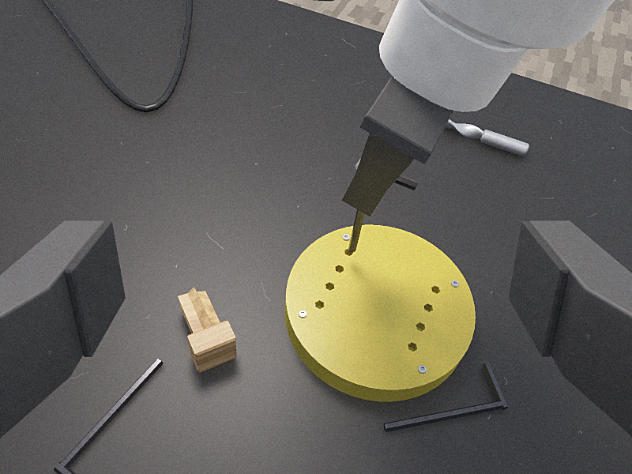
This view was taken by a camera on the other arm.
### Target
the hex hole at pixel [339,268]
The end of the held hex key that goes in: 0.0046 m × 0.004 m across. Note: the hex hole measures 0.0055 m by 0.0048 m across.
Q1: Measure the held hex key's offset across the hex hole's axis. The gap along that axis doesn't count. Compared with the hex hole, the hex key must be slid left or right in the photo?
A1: Left
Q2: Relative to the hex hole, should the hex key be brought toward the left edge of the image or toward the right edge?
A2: It should be brought toward the left edge.
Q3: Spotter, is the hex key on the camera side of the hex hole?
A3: No
